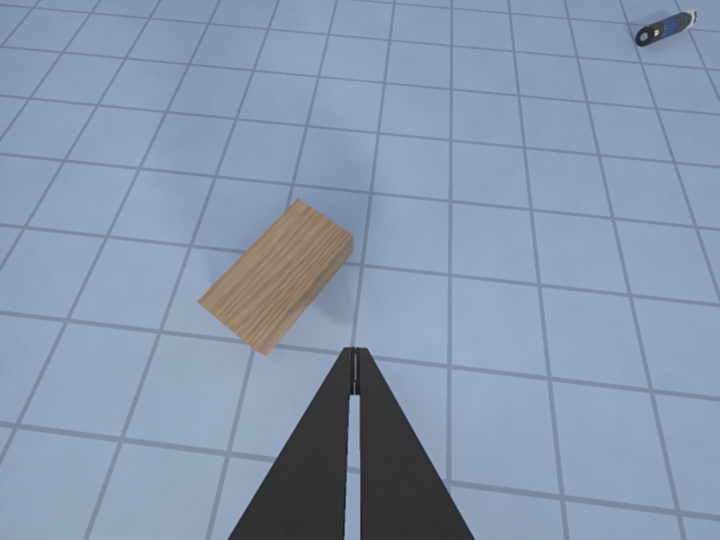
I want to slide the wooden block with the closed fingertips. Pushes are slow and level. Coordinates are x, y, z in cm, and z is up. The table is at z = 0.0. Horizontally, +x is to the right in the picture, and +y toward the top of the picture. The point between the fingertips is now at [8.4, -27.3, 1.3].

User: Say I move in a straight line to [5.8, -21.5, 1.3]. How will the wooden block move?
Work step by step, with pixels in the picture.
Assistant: The push goes from [355, 350] to [308, 244].
In the picture, it goes mostly up.
The center of mass is at [283, 274].
The push's line passes right of the center of mass.
Pushing up, right of the center of mass, turns it counterclockwise.
Answer: It slides, and turns counterclockwise by about 30° (seen from above).
